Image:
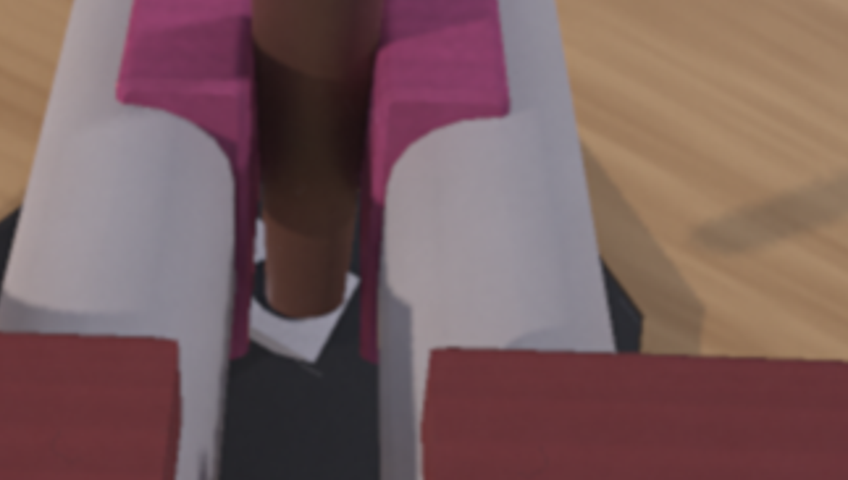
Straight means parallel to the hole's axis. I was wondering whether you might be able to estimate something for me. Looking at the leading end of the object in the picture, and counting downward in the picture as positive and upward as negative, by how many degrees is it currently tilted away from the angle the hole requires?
+16.4°
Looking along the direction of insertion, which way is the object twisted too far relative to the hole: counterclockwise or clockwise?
counterclockwise
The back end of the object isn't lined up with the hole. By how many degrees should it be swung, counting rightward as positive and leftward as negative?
+11.0°
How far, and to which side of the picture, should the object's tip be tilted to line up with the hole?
11.0° to the left
